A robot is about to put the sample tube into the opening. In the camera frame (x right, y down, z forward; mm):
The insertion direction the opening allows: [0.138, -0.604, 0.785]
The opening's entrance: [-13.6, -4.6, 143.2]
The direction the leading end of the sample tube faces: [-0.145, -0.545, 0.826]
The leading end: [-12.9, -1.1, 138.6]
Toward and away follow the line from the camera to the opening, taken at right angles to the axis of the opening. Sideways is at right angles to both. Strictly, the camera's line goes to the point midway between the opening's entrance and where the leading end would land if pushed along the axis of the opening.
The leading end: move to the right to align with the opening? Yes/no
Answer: no
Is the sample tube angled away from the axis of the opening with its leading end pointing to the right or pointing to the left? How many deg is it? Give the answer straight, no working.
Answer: left, 14.0°
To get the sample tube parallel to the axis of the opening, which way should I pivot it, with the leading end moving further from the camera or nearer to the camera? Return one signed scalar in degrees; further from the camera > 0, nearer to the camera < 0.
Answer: -9.4
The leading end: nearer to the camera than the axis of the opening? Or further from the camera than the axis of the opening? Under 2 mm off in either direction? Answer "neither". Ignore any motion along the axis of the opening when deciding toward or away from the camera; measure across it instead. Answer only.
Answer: neither
